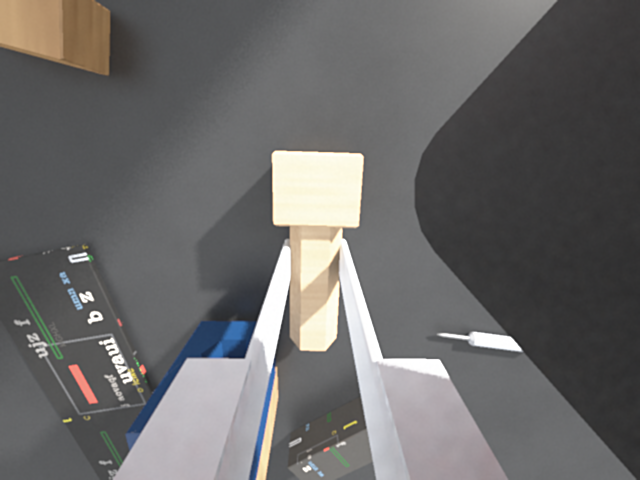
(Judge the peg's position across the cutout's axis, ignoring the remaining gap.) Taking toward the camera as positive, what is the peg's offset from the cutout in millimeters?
-4 mm
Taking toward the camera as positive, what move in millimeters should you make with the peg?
4 mm
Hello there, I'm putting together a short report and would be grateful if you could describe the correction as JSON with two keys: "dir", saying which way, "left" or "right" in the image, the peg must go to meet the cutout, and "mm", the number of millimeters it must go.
{"dir": "left", "mm": 44}
